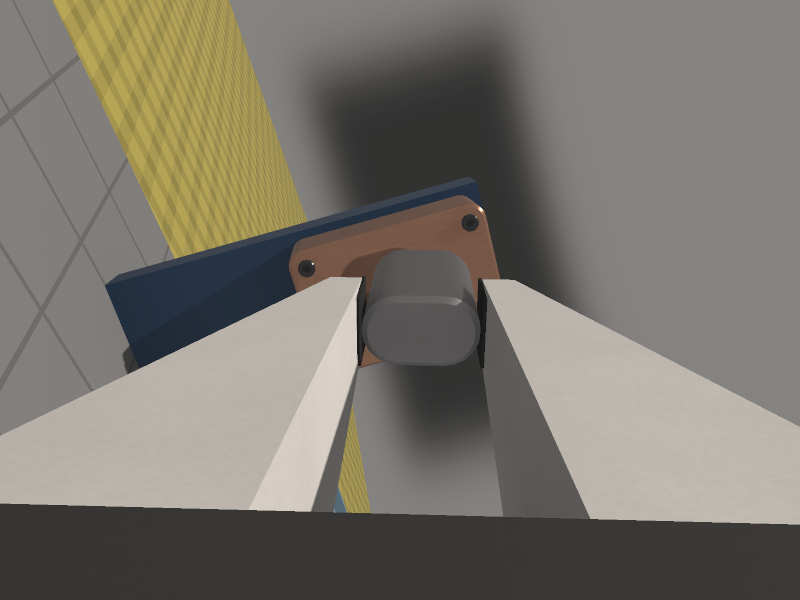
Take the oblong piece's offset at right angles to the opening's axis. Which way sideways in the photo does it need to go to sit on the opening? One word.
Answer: left
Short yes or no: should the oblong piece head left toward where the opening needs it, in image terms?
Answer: Yes
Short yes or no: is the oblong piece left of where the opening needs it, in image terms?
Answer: No
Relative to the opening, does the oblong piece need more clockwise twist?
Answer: No.
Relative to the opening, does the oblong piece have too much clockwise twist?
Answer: Yes.
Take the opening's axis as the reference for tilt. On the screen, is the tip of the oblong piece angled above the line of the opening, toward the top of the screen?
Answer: Yes
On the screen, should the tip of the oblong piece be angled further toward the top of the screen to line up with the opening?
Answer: No
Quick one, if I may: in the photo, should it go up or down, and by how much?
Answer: Down, 9.5 mm
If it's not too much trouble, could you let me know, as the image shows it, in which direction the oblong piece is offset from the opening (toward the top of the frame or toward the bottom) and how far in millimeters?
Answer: Toward the top of the frame, 9.5 mm
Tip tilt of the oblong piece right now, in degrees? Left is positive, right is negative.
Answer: -7.0°
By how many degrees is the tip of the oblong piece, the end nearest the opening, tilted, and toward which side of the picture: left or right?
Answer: 7.0° to the right
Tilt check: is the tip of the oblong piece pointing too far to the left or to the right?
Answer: right
